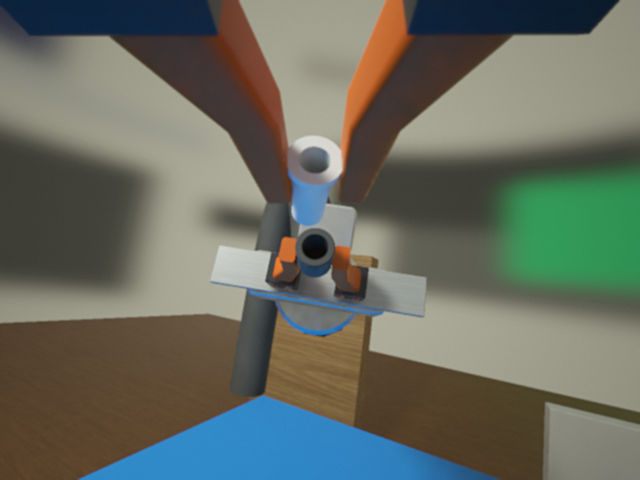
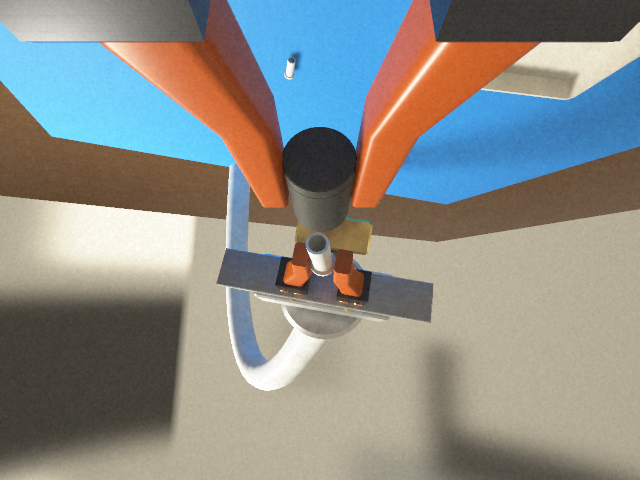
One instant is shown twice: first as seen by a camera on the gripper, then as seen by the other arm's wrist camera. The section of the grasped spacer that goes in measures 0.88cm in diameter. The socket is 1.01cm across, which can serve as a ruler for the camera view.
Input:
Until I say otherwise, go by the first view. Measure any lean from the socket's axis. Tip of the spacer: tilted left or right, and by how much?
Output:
Left by 5°
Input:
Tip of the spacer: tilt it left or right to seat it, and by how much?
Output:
Right by 5°
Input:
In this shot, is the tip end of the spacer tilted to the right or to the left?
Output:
It's tilted to the left.
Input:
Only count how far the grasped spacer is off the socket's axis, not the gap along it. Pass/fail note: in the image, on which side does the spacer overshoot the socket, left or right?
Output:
Left
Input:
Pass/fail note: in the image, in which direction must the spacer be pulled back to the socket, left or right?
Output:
Right
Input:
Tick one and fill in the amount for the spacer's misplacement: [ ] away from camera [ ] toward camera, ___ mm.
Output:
Away from camera, 1.8 mm
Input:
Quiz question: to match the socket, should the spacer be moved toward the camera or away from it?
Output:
Toward it
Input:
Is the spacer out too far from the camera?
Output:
Yes
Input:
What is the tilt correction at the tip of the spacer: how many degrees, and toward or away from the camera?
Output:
3° away from the camera
